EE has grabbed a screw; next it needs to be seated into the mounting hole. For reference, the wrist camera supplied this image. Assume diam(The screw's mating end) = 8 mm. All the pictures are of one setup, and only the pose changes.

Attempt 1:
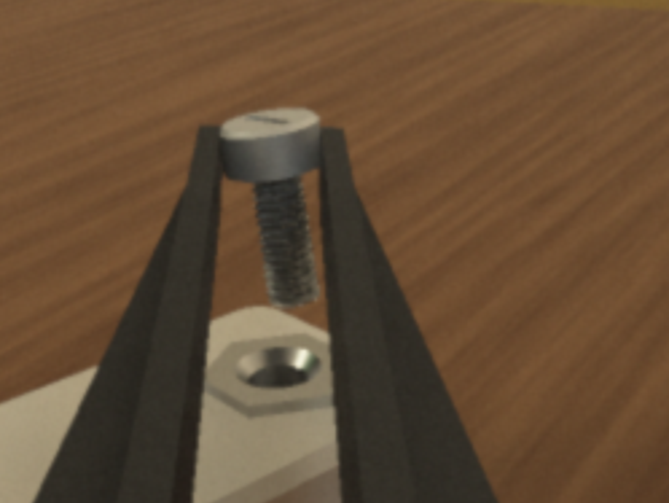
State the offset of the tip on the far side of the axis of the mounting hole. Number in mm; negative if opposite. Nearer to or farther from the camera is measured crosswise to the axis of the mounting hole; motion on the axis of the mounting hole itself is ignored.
-1.9
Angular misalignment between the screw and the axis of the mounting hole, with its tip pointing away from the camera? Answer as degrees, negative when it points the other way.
-4
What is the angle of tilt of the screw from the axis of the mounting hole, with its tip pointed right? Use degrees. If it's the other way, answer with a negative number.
+5
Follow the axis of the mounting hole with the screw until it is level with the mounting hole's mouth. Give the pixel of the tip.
(299, 371)

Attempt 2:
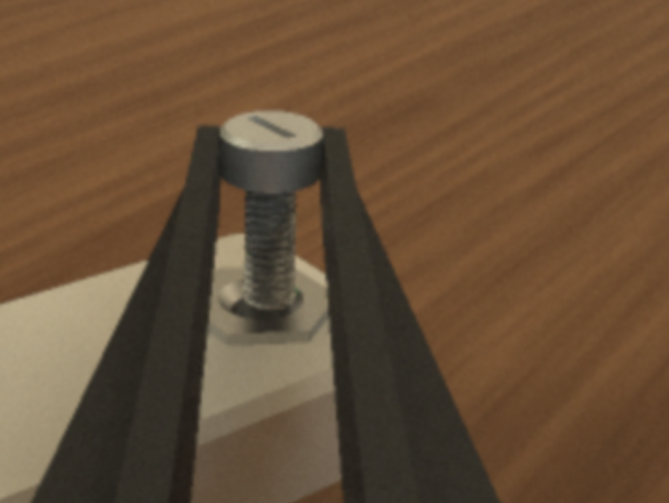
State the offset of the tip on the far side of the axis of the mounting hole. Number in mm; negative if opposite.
-2.6
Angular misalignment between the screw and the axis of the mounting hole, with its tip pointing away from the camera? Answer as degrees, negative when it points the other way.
0
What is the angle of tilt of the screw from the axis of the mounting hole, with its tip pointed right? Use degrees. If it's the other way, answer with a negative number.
0
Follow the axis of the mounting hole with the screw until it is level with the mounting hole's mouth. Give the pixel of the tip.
(269, 306)

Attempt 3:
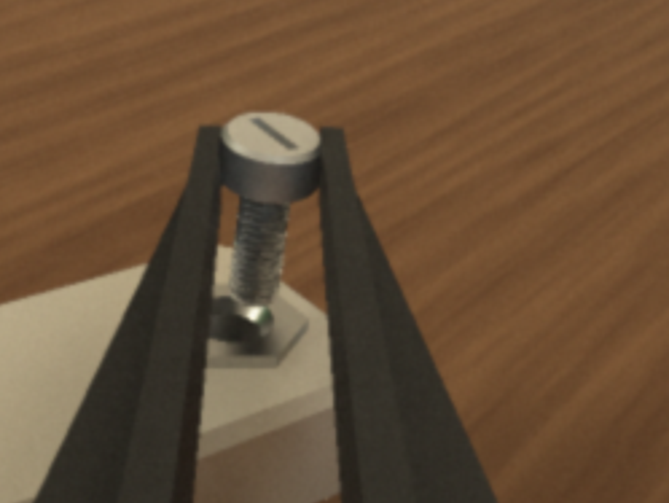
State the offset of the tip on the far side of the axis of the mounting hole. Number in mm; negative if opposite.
+2.4
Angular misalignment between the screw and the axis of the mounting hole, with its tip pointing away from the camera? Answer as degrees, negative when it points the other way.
+4
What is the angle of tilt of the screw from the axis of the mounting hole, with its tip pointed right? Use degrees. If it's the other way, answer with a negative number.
-4
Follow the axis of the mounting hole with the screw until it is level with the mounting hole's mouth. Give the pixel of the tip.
(252, 311)
